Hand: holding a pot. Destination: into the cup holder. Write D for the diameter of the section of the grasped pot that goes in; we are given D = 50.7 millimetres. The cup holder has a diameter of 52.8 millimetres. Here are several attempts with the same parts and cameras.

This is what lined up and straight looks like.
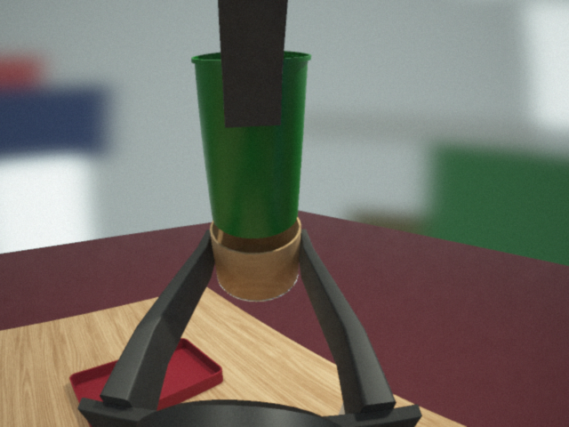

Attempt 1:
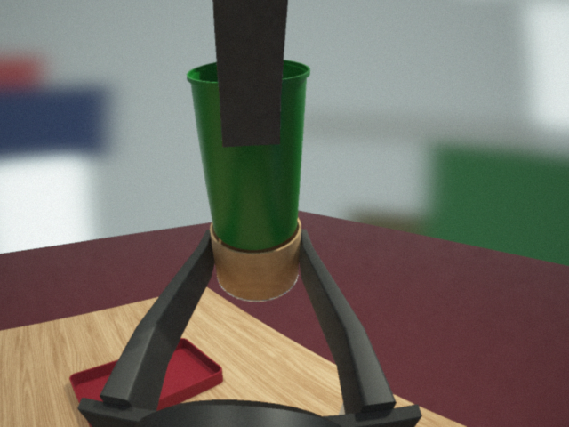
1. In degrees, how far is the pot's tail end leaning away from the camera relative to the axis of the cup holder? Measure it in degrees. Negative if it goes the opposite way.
-4
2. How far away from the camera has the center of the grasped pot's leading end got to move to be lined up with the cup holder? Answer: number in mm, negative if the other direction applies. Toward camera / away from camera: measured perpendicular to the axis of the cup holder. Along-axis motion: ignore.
0
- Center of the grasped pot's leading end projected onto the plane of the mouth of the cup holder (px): (255, 224)

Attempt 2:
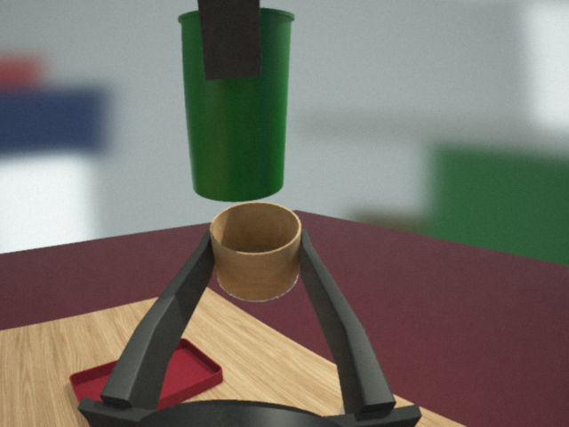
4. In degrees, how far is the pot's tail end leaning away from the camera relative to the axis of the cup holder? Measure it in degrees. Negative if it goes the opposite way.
+6
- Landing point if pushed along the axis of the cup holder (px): (240, 225)

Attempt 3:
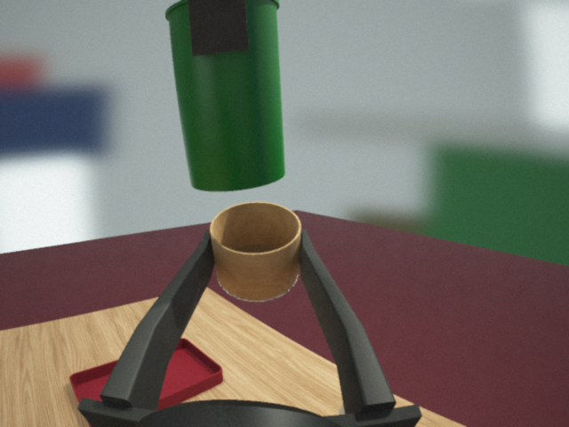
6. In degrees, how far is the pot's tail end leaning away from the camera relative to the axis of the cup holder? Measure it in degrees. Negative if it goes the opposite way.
+12
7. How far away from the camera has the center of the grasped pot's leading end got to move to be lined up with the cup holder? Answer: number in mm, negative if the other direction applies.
+5
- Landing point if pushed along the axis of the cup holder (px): (241, 230)

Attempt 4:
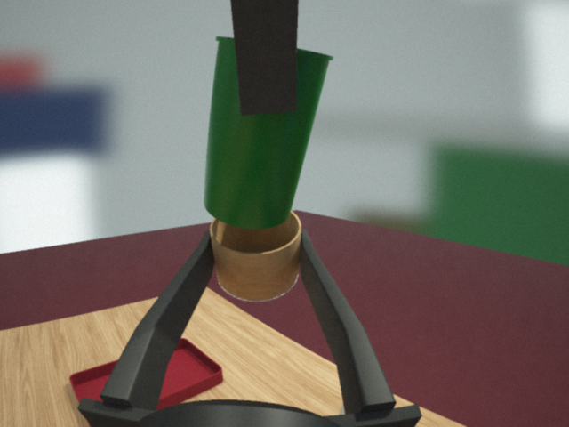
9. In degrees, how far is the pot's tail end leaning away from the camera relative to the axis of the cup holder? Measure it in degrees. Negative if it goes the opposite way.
+1
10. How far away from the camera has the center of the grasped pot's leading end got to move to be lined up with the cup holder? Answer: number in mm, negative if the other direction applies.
0
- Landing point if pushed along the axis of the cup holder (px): (248, 225)
